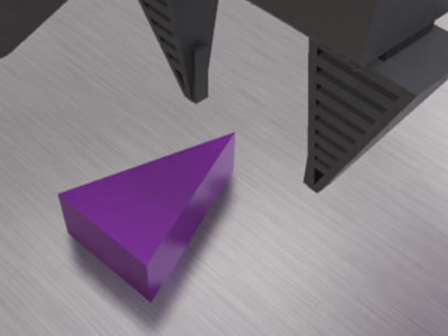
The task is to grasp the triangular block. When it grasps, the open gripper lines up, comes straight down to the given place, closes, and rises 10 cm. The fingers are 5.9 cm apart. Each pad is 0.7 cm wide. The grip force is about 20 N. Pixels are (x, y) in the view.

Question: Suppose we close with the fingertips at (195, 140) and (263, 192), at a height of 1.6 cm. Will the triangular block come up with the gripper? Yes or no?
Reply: Yes
